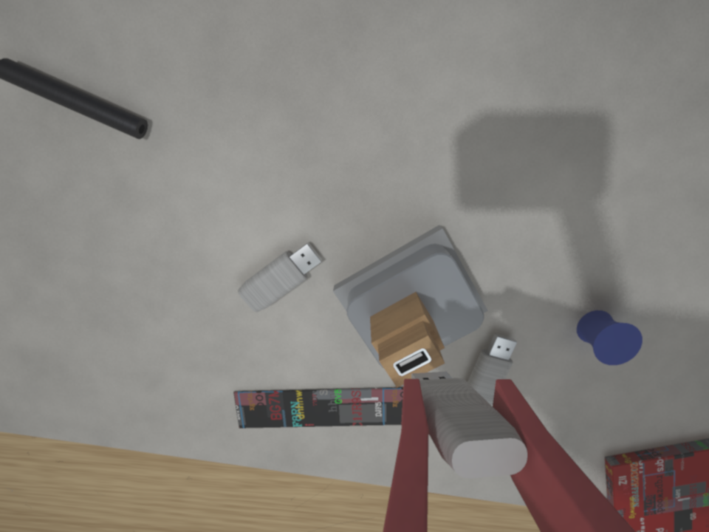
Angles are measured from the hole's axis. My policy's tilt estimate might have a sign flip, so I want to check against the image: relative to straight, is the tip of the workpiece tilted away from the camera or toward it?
The tip is tilted away from the camera.

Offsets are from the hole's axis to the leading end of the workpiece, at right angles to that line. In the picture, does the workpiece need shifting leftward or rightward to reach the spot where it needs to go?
It needs shifting leftward.

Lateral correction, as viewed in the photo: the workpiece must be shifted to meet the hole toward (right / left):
Left

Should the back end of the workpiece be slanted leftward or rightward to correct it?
It should be slanted leftward.

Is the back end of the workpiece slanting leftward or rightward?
It slants rightward.

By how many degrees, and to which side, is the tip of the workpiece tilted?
9.0° to the left

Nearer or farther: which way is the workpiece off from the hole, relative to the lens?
Nearer

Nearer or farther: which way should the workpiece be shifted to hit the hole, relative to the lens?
Farther

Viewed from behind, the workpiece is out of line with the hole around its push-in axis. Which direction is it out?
Clockwise

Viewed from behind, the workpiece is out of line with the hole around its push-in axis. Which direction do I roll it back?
Counterclockwise

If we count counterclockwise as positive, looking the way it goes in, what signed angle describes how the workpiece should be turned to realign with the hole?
30.2°
